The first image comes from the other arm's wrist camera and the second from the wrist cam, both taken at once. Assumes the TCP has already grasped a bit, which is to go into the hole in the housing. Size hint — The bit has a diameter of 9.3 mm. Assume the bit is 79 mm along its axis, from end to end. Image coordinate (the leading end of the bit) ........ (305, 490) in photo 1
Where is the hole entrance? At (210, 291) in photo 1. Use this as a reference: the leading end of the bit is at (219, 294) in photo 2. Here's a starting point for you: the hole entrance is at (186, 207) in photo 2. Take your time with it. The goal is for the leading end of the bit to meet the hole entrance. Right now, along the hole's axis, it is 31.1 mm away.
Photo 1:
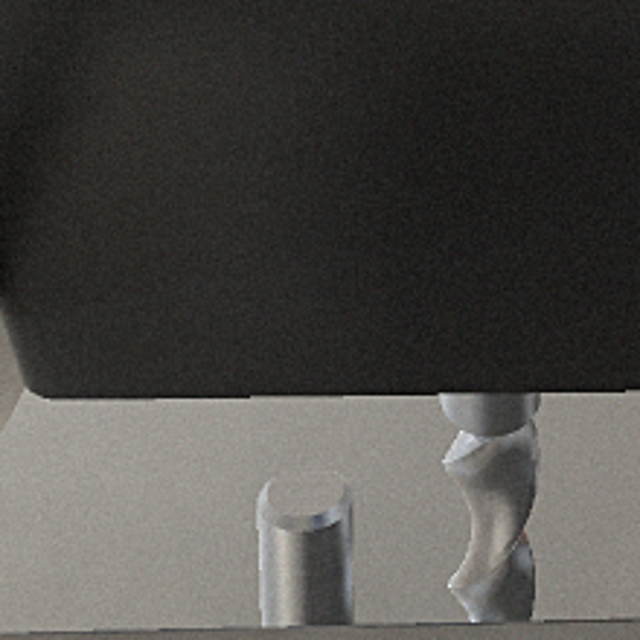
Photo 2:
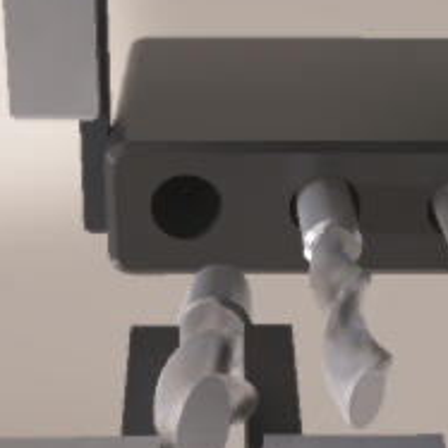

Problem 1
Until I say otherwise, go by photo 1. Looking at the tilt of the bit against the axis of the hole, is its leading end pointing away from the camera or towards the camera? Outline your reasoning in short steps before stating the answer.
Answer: Leading end at (305, 490)
10 mm back along its center line: (307, 573)
If it were straight, that would be at (313, 544)
The difference has a component of 30.0 px towards the camera
At about 9.26 px/mm, that's 30.0 / 9.26 = 3.2 mm
Its rear end leans asin(3.2 / 10) = 19° that way, so its leading end points away from the camera
Answer: away
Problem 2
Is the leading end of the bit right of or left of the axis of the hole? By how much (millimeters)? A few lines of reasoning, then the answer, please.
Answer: Leading end at (305, 490), hole at (210, 291)
Gap along the axis ≈ 31.1 mm
Pushed straight in, it lands at (274, 288)
Its miss has a component of 63.6 px right
Scale that way ≈ 12.32 px/mm
Offset = 63.6 / 12.32 = 5.2 mm
Answer: right, 5.2 mm
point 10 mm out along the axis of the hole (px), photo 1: (224, 362)
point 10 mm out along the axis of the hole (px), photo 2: (185, 232)
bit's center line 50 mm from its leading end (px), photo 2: (211, 360)
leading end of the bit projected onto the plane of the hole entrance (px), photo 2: (218, 208)
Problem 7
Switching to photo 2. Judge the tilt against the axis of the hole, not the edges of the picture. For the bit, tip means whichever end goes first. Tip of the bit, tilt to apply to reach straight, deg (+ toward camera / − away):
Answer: 20°
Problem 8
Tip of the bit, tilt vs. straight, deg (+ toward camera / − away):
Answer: -20°
